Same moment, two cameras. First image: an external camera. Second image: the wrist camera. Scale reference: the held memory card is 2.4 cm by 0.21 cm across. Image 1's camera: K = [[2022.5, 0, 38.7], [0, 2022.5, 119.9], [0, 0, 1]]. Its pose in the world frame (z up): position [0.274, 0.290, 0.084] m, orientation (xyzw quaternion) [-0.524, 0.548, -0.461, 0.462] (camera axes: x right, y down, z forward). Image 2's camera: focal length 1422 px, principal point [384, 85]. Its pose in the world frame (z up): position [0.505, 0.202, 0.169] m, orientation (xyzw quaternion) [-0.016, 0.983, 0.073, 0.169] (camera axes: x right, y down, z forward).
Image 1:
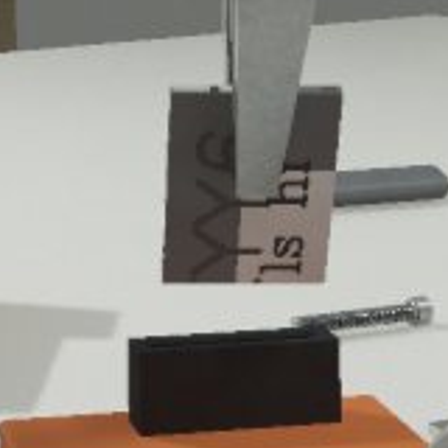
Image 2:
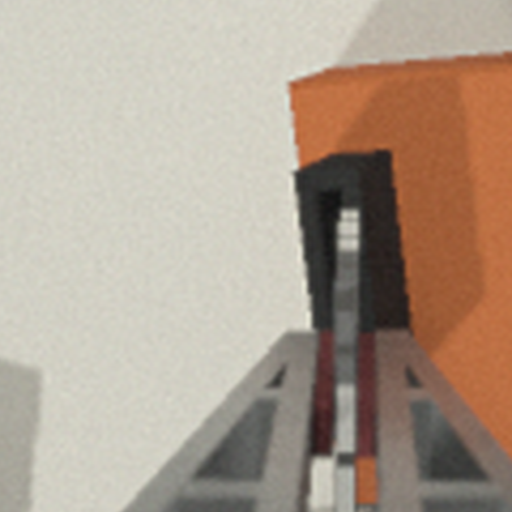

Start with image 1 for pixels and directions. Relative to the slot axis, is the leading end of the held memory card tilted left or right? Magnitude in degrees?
left, 4°
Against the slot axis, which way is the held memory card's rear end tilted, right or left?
right
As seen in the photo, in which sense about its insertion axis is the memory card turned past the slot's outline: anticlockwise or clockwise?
clockwise
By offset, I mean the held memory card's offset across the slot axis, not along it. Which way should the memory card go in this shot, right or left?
It should go left.
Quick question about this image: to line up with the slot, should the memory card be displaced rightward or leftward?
It should be displaced leftward.
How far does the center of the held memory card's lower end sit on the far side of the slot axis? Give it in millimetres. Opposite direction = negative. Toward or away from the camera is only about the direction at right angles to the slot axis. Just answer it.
-5.1
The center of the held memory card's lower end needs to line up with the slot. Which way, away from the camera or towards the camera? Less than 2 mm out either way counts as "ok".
away
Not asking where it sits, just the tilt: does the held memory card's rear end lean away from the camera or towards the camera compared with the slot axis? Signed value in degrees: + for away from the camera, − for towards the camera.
-20
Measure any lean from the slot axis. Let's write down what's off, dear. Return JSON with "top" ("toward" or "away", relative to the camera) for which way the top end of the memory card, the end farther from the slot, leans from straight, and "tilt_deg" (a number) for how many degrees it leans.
{"top": "toward", "tilt_deg": 20}
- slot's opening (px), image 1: [233, 338]
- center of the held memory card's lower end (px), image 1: [242, 281]
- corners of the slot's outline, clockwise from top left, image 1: [149, 341], [311, 331], [317, 336], [153, 346]
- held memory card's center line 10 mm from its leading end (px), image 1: [246, 223]
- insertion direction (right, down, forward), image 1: [0.02, 0.99, 0.15]
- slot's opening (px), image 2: [339, 288]
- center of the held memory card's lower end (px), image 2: [349, 309]
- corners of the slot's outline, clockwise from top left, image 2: [315, 192], [338, 191], [362, 383], [339, 383]
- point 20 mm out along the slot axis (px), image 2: [275, 336]
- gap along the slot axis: 10.1 mm
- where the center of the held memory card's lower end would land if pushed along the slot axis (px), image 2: [377, 286]
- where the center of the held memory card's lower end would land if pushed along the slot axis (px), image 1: [243, 347]
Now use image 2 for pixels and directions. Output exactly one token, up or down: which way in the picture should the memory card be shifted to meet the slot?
down
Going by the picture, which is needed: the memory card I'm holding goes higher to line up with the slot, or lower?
lower
